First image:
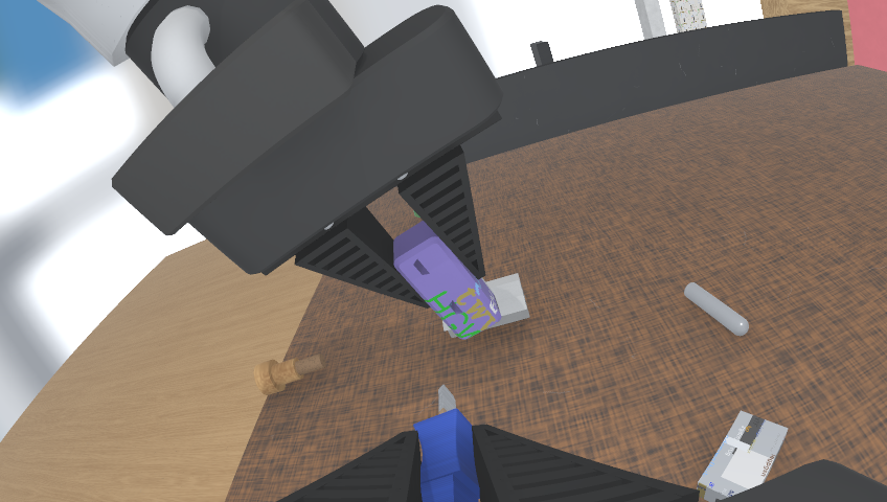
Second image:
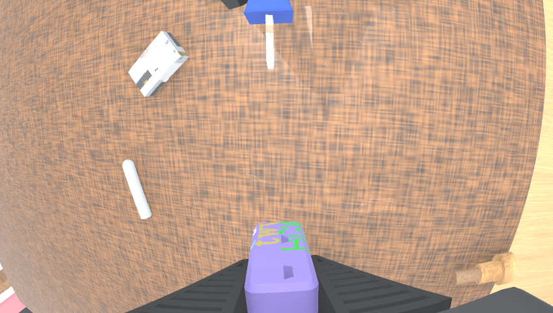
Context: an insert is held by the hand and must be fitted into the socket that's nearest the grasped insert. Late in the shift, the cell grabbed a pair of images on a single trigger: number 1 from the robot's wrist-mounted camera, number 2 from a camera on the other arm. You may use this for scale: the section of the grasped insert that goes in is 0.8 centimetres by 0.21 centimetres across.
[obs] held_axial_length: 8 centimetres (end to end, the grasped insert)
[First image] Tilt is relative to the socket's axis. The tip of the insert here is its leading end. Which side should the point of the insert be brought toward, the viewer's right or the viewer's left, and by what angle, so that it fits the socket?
The viewer's left, 5°
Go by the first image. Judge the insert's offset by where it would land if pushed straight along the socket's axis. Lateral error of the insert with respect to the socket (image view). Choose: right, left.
Right
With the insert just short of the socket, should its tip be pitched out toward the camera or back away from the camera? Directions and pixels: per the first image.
Out toward the camera
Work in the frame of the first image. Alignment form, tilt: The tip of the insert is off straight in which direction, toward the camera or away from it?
The tip is off straight by 5° away from the camera.
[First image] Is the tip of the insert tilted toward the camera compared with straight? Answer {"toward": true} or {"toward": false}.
{"toward": false}
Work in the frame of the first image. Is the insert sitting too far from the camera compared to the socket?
Yes
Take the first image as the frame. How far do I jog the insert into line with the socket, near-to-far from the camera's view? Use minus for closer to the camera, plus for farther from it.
-1.7 mm
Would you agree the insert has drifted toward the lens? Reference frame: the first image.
No
